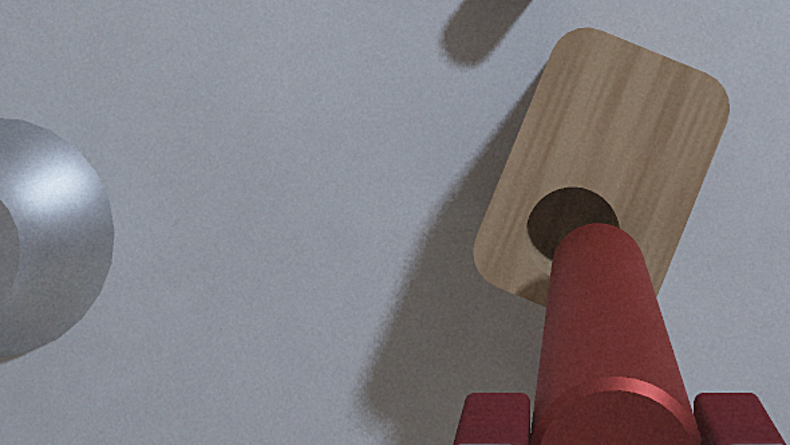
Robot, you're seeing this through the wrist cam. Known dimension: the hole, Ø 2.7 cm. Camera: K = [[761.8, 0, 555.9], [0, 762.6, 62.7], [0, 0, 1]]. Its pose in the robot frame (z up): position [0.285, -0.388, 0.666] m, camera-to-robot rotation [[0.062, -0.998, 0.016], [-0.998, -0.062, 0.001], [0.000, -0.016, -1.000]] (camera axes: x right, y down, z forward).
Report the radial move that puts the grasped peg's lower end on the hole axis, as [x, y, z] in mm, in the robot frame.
[6.0, 6.9, 0.0]

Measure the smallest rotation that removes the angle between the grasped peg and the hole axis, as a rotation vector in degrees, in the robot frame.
[2, 2, 0]

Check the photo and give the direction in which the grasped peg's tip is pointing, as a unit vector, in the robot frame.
[0.03, -0.03, -1.00]

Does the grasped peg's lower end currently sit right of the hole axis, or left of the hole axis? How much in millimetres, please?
Right, 6.5 mm

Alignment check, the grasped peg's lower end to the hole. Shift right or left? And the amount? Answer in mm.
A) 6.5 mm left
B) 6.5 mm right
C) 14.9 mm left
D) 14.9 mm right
A

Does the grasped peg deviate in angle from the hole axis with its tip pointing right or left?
Right

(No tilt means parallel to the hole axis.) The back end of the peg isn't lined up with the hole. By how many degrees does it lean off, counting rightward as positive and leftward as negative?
-2°

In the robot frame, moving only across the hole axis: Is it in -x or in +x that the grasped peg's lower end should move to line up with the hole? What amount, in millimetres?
+x, 6.0 mm

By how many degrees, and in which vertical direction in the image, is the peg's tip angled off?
2° up

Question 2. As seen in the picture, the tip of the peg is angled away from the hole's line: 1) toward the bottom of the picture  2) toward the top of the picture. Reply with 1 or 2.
2

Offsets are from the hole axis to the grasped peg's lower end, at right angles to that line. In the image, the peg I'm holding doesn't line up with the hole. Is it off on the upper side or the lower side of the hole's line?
lower

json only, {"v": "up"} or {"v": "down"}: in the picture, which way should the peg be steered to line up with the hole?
{"v": "up"}

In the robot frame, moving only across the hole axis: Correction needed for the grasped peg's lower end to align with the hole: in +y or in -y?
+y
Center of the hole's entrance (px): [572, 234]
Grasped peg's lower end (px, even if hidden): [598, 268]
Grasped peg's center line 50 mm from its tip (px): [604, 339]

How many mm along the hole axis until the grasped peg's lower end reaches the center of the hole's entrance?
Hard to tell when looking along the axis: about 6 to 29 mm. A side view would help.
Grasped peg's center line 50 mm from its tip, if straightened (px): [611, 331]
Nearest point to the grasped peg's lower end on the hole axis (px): [573, 244]
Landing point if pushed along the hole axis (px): [595, 257]
